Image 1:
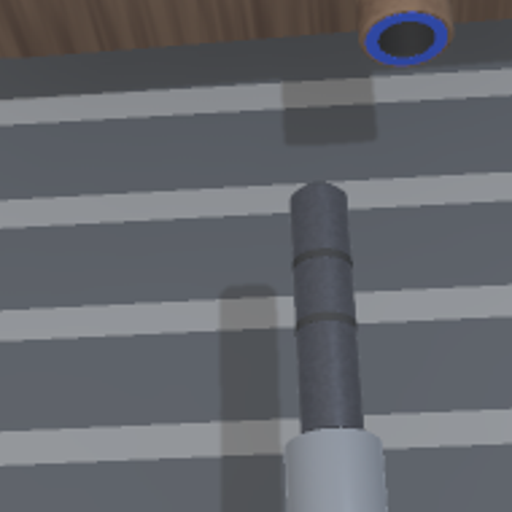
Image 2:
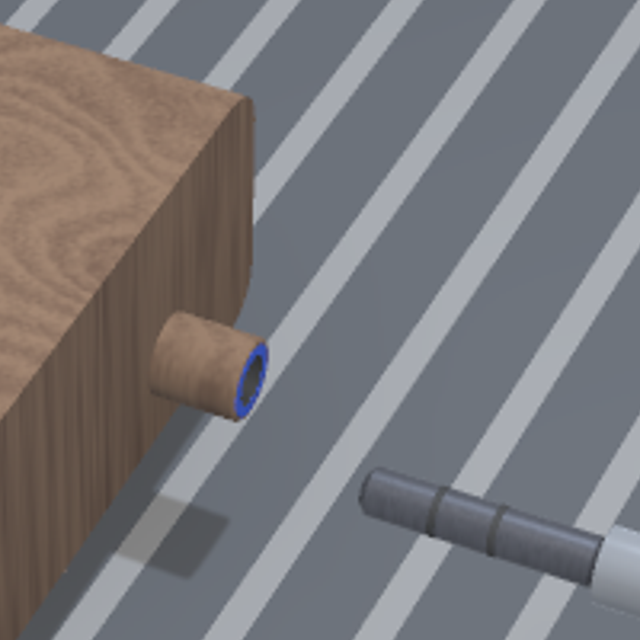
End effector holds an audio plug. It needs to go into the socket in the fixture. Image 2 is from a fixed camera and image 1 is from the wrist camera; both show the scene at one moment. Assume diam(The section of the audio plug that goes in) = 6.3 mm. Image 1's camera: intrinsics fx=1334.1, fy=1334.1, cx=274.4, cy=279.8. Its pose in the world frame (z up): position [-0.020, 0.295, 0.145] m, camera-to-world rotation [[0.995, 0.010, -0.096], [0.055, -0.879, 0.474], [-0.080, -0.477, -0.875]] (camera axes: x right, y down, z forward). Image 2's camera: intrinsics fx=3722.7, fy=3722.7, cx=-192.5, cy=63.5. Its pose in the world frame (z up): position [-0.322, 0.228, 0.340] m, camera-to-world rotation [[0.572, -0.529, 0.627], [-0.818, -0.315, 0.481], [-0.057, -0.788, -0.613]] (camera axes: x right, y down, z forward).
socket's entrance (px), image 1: (406, 39)
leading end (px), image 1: (318, 193)
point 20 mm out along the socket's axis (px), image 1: (422, 184)
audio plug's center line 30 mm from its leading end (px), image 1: (333, 447)
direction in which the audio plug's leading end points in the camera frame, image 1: [-0.03, -0.87, 0.50]
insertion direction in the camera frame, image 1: [-0.04, -0.88, 0.48]
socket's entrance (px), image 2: (251, 380)
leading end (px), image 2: (366, 488)
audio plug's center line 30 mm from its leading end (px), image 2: (604, 564)
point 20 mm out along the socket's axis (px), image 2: (401, 429)
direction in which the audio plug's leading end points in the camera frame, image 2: [-0.87, -0.25, 0.44]
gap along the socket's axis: 20 mm
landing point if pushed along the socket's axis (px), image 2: (213, 437)
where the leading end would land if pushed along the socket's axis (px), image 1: (309, 47)
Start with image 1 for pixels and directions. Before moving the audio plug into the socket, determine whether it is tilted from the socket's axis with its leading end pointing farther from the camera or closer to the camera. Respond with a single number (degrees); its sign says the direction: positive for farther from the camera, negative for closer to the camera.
+1
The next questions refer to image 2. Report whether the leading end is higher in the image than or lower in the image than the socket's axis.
lower
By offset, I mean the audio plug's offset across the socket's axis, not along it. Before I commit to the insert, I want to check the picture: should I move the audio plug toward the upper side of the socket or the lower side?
Move it toward the upper side in the picture.
